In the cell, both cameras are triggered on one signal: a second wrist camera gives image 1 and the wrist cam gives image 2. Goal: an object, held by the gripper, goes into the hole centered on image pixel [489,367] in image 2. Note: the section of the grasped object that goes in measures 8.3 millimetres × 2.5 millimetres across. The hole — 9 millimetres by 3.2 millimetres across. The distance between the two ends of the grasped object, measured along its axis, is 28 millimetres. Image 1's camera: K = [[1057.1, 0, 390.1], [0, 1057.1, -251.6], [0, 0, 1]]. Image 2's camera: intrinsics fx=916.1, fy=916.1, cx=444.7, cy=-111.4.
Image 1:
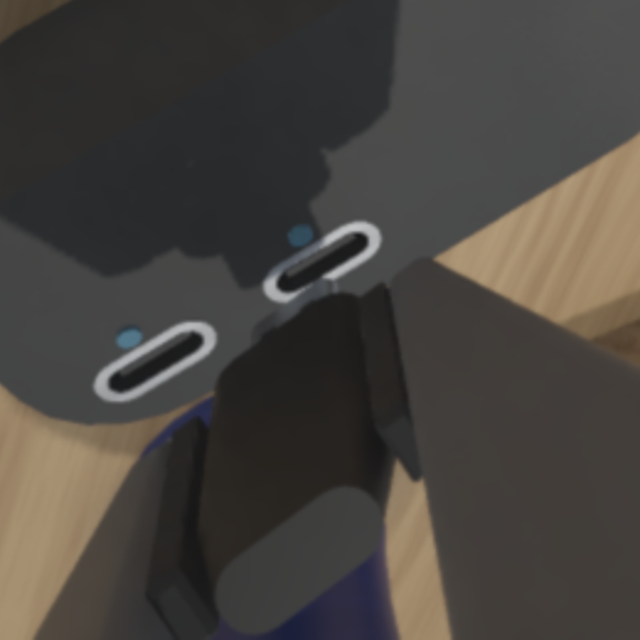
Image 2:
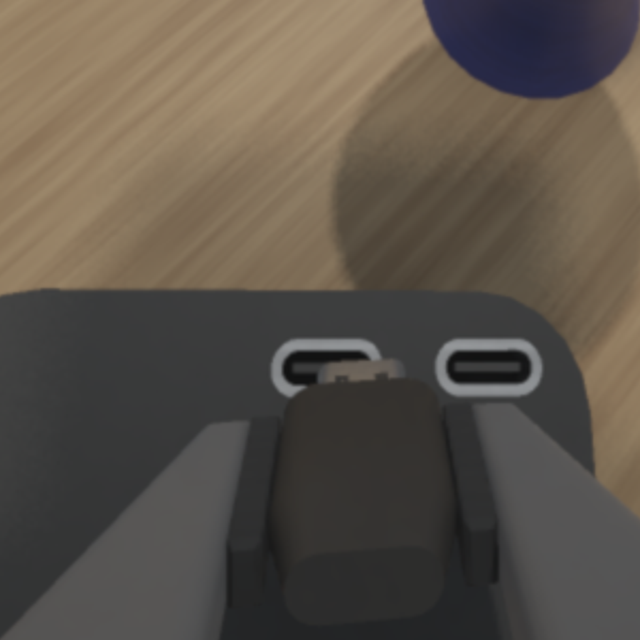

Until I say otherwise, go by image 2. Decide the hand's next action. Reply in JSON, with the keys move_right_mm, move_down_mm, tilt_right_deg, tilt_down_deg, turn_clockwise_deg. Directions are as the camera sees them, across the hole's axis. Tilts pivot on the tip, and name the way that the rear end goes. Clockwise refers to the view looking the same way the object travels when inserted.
{"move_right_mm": 13.1, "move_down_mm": -0.6, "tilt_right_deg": 1, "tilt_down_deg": -27, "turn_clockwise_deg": 4}
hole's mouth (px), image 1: (155, 361)
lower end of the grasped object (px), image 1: (295, 312)
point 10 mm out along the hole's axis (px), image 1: (167, 477)
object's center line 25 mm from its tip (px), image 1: (299, 524)
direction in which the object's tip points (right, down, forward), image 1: [-0.10, 0.02, 0.99]
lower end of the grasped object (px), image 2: (361, 372)
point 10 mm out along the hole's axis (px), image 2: (508, 364)
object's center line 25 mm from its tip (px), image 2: (364, 554)
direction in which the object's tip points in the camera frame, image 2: [-0.10, 0.02, 0.99]
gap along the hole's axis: 3.4 mm
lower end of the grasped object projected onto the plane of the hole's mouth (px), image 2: (359, 373)
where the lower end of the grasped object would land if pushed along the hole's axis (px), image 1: (287, 278)

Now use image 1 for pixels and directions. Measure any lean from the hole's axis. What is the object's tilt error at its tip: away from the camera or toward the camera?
The tip is off by 26.0° away from the camera.

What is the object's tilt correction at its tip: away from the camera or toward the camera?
The tip needs 26.0° toward the camera.
